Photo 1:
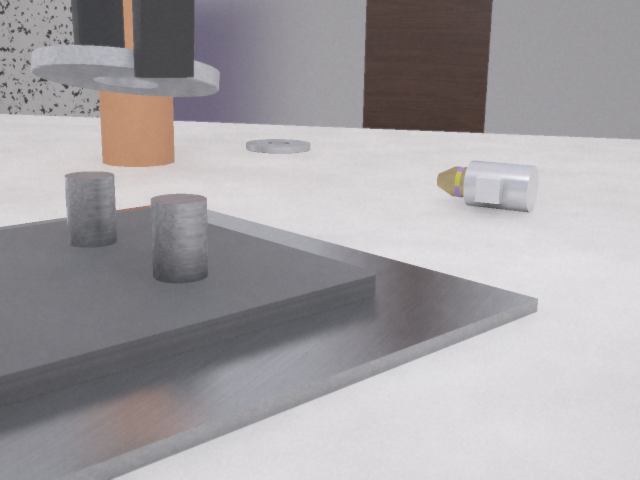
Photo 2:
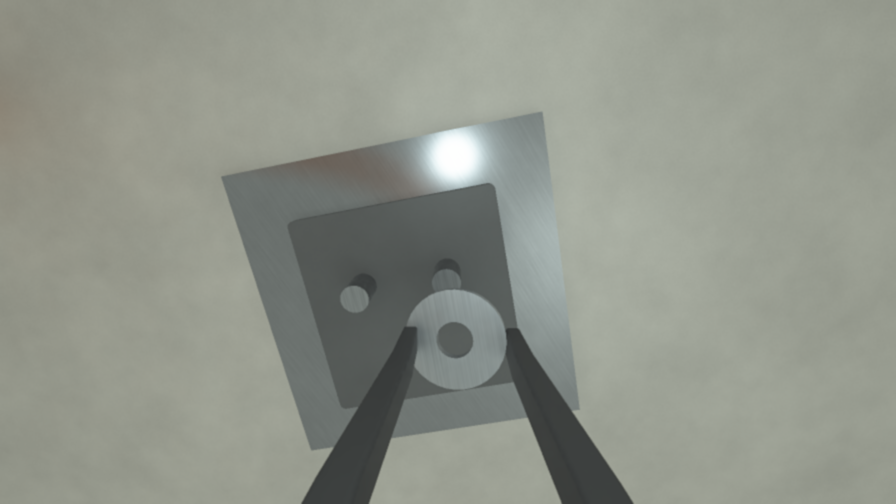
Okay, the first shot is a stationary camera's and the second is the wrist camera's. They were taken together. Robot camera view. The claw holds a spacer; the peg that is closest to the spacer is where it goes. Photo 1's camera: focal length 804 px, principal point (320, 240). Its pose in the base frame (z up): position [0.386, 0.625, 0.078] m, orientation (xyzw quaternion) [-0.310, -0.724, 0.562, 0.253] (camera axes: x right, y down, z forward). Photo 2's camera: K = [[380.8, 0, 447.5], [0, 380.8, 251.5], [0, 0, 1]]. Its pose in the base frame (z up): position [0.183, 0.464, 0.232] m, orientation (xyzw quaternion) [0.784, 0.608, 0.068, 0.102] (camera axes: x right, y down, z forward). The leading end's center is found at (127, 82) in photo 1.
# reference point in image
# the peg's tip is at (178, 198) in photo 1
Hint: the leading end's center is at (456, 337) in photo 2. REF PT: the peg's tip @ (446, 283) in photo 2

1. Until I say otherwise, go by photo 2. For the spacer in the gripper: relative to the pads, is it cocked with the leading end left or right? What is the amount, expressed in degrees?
Right, 8.3°
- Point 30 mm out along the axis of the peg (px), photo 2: (445, 303)
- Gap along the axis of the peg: 33.1 mm
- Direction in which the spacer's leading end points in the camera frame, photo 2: [0.16, -0.09, 0.98]
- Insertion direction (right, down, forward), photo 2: [0.02, -0.24, 0.97]
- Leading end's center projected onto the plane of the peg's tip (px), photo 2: (455, 309)
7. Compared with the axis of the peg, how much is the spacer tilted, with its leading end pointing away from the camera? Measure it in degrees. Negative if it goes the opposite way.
+8.9
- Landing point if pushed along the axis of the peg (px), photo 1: (132, 207)
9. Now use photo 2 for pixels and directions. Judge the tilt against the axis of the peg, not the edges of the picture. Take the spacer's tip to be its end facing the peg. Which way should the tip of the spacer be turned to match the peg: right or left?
Left
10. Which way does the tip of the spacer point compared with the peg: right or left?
Right
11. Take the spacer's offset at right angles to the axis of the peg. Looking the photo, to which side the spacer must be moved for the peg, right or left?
Left
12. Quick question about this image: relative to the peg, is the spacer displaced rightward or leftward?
It's displaced rightward.
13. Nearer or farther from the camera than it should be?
farther
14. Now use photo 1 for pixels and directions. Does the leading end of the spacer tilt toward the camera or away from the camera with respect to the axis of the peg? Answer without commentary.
Toward
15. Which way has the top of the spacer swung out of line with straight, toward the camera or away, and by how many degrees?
Away from the camera, 11.0°
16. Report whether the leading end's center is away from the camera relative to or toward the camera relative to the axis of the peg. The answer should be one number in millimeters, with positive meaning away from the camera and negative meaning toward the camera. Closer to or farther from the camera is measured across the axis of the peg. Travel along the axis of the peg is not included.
-10.6
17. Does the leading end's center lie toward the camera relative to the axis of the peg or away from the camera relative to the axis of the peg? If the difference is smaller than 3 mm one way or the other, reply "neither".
Toward
